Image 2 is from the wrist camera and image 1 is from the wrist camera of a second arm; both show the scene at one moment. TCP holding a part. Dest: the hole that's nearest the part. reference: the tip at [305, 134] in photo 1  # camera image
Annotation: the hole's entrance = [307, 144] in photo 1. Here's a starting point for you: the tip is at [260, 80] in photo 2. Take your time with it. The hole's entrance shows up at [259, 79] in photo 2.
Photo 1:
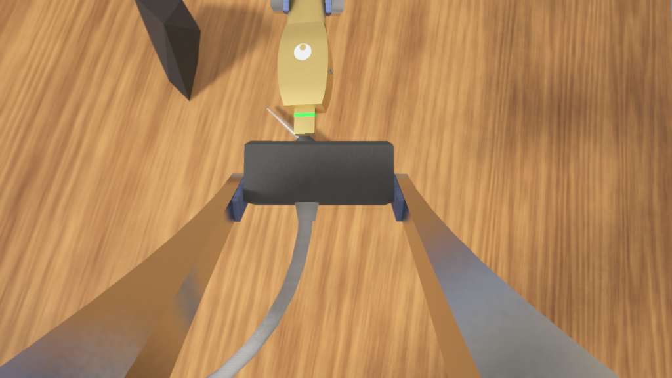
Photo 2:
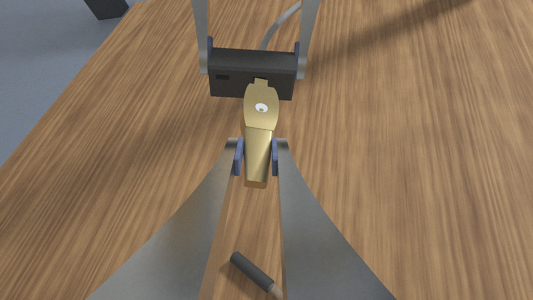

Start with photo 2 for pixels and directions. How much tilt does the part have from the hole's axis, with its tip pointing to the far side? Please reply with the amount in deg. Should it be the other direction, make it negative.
-3
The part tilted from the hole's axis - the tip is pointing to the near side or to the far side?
near side
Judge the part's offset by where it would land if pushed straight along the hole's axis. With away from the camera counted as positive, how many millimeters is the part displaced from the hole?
-1 mm
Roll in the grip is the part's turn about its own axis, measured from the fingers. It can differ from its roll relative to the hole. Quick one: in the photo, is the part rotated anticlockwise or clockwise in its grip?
It's rotated clockwise in its grip.
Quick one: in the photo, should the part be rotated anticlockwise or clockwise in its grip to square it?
It should be rotated anticlockwise in its grip.
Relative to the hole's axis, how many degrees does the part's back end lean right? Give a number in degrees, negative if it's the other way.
-1
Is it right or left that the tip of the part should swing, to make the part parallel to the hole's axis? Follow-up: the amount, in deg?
left, 1 degree
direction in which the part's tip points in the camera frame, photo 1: [-0.01, 0.99, -0.16]
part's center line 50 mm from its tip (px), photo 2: [257, 155]
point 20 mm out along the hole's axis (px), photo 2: [258, 103]
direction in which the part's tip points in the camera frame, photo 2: [0.02, -0.78, 0.62]
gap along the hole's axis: 3 mm
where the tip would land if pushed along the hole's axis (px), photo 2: [260, 77]
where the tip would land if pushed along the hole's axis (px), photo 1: [304, 143]
